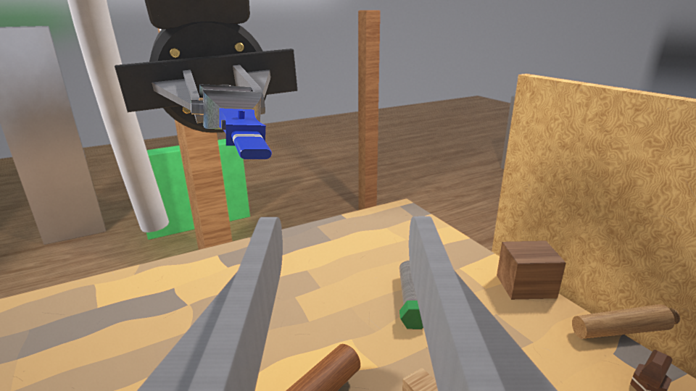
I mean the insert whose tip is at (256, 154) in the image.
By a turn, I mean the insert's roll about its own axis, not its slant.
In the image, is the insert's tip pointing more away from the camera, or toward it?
toward
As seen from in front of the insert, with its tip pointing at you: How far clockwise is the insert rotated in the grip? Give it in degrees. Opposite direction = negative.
+10.0
